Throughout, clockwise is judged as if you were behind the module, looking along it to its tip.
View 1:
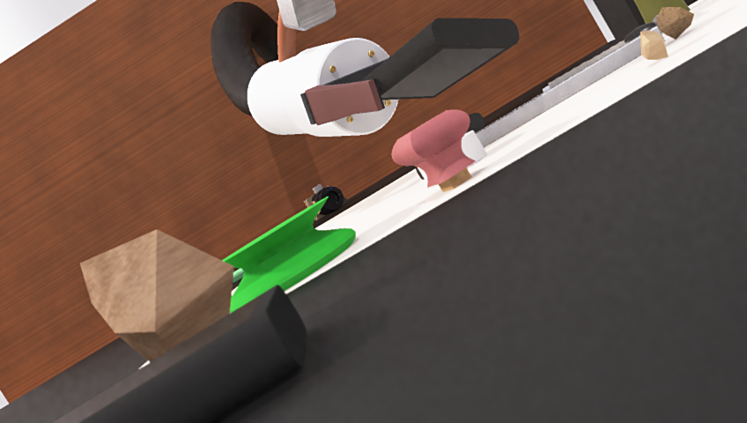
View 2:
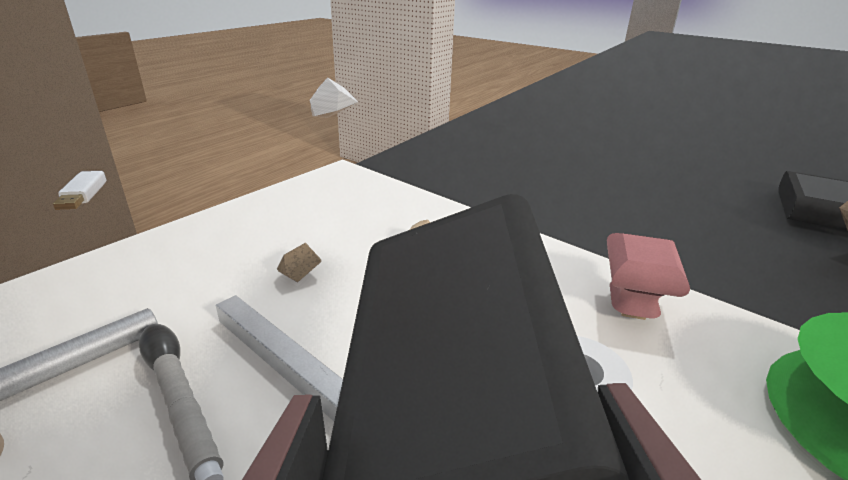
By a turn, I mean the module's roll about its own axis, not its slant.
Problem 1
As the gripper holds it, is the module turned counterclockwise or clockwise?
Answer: Counterclockwise
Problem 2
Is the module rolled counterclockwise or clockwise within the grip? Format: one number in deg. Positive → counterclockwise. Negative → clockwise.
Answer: 19
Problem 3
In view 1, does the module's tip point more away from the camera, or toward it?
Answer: Toward
